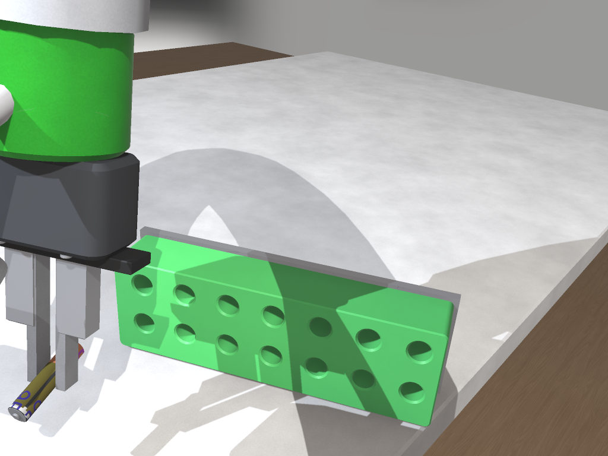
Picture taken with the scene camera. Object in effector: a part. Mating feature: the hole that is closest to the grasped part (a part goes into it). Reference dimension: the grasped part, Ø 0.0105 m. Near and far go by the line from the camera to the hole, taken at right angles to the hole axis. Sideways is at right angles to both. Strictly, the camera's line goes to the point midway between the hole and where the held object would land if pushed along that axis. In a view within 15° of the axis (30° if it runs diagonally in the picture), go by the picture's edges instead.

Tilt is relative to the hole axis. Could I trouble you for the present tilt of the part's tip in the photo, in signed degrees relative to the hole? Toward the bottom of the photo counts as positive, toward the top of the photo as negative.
-7°
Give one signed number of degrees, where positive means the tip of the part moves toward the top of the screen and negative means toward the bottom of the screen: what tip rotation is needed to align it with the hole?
-7
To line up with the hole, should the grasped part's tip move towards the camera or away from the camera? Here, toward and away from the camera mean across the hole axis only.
Away
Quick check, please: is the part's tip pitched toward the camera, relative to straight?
Yes
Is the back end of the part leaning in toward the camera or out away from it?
away
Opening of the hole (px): [142, 285]
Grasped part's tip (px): [75, 346]
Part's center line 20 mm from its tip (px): [50, 375]
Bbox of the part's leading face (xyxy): [67, 339, 84, 353]
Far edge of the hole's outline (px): [136, 290]
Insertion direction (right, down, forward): [0.30, -0.40, 0.87]
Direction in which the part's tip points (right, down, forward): [0.34, -0.58, 0.74]
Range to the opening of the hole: 39.2 cm
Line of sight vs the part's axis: 63 degrees
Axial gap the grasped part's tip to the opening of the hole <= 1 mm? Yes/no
No
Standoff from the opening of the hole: 72 mm
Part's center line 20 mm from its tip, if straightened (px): [50, 369]
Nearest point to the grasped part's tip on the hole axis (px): [69, 351]
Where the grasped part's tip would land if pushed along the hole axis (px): [148, 280]
